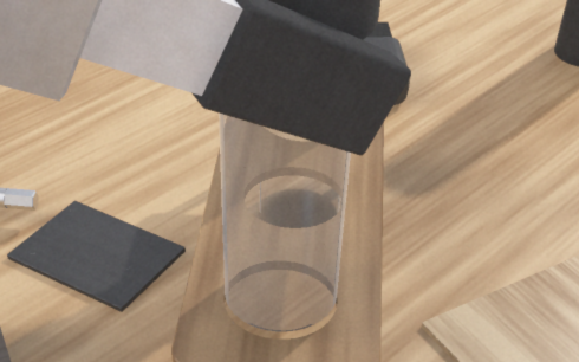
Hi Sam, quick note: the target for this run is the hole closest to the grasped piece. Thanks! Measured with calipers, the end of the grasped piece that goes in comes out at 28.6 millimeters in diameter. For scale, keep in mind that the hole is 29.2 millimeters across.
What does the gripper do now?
It's lined up and straight, so slide it straight in.
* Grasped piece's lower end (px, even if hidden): [280, 294]
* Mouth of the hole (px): [280, 298]
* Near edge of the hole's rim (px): [279, 339]
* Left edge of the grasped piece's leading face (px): [230, 292]
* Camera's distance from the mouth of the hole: 22.3 cm
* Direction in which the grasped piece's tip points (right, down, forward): [-0.01, 0.68, 0.73]
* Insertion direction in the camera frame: [-0.01, 0.68, 0.73]
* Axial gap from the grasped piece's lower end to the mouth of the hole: 1.3 mm
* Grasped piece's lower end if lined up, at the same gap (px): [280, 294]
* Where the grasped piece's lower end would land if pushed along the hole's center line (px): [280, 298]
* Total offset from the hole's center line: 0.0 mm
